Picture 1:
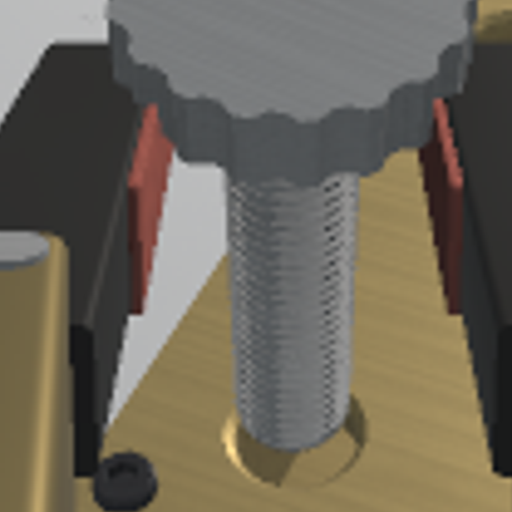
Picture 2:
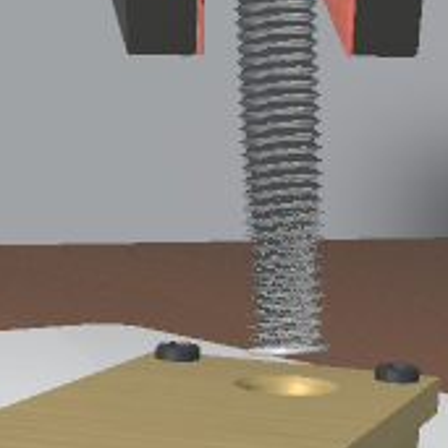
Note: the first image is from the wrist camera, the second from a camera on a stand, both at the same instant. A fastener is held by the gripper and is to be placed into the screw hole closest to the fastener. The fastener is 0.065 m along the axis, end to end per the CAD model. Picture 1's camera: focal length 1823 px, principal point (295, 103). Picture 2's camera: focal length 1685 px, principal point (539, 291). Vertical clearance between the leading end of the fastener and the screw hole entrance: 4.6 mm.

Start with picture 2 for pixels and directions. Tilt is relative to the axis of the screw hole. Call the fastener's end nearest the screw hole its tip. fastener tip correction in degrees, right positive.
-5
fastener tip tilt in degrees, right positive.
5
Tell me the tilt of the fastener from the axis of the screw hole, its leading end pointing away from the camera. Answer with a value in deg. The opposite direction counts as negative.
-8
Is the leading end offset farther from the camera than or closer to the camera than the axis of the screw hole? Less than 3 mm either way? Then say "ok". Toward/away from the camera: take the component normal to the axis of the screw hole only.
ok
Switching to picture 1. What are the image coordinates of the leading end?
(292, 403)
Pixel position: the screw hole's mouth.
(295, 431)
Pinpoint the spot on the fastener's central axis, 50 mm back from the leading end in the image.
(291, 99)
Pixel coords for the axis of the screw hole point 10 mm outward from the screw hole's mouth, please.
(288, 371)
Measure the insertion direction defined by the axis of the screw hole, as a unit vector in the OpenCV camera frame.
[0.07, 0.74, 0.67]
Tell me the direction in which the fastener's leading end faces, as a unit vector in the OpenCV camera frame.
[0.00, 0.63, 0.77]
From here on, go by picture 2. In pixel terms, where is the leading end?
(288, 353)
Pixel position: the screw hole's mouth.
(286, 385)
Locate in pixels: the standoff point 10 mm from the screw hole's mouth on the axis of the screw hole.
(290, 317)
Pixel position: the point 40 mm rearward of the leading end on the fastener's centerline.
(278, 78)
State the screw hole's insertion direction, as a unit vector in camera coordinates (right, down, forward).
[-0.07, 0.99, 0.12]
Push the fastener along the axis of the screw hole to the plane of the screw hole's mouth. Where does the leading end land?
(286, 385)
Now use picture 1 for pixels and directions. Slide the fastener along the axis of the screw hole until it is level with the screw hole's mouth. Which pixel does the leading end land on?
(295, 431)
